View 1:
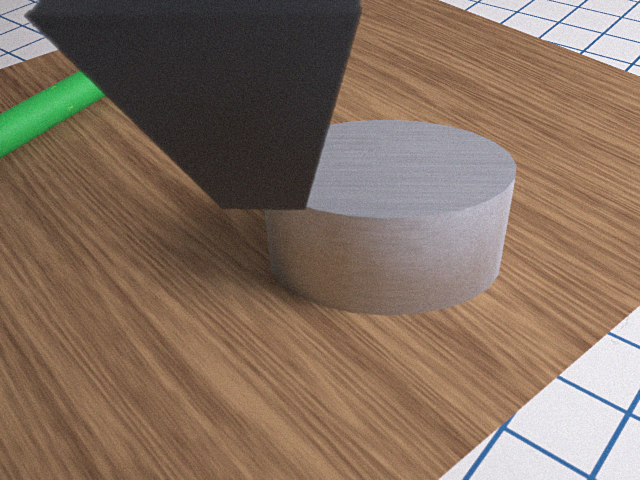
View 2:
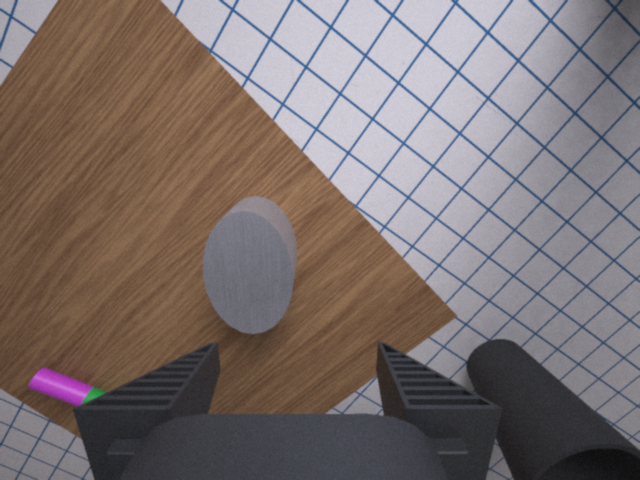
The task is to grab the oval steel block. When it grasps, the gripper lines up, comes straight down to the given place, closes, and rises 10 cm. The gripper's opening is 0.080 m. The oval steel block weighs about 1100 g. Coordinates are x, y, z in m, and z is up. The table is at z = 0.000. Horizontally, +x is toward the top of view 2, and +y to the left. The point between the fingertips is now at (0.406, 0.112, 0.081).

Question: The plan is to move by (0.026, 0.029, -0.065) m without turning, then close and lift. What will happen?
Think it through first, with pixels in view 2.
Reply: Open fingertips: (199, 259) and (319, 259)
Their height above the table: 0.016 m
Way in: clear.
The fingers overlap it by 0.024 m from their tips.
Width at the pads: 0.053 m
Once gripped, the pads press on it head-on.
Weight: about 1100 g
Center of mass: (254, 263), 0.001 m horizontally from the middle of where it's gripped
The pads can hold that.
Answer: It's held firmly, and lifts cleanly.

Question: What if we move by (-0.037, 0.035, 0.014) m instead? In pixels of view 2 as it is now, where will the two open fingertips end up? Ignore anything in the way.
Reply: (148, 435) and (307, 435)

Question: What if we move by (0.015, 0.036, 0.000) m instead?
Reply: (142, 331) and (305, 331)

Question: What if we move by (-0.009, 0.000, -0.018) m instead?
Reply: (229, 348) and (370, 348)

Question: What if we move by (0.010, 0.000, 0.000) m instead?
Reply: (217, 339) and (378, 339)

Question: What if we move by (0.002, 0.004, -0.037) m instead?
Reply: (229, 313) and (359, 313)

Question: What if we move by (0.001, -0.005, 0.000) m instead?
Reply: (229, 355) and (387, 354)

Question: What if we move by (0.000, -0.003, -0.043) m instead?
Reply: (243, 311) and (370, 311)

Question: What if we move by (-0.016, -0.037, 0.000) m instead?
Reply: (292, 381) and (444, 381)
